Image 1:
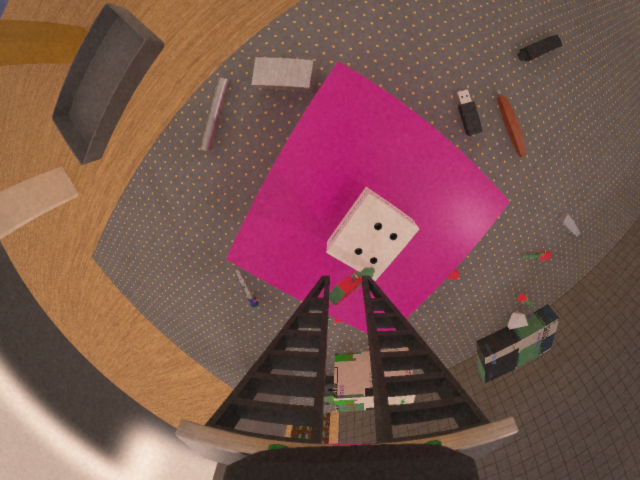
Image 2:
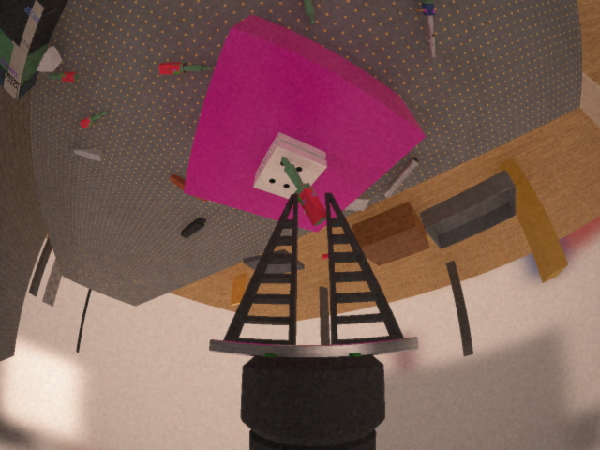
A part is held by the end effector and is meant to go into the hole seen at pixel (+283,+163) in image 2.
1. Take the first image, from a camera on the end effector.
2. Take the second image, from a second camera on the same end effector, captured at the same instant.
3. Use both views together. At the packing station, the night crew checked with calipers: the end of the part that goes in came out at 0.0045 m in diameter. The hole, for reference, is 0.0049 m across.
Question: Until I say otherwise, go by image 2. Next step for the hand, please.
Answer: Swing the part's tail end 29° left and 12° toward the camera, pivoting on its tip. Shift the part 0.11 cm right and 0.64 cm away from the camera. Then slide it straight in.
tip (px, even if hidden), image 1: (372, 269)
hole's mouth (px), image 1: (373, 260)
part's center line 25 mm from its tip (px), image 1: (358, 279)
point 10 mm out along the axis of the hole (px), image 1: (375, 268)
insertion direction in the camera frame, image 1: [0.07, -0.44, 0.90]
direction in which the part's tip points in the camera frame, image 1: [0.52, -0.13, 0.85]
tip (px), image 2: (282, 157)
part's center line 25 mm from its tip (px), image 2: (299, 185)
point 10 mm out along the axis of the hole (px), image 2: (283, 173)
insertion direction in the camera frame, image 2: [0.00, -0.84, 0.55]
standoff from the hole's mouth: 0.07 cm
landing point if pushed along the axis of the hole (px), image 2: (282, 156)
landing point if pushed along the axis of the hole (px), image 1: (372, 269)
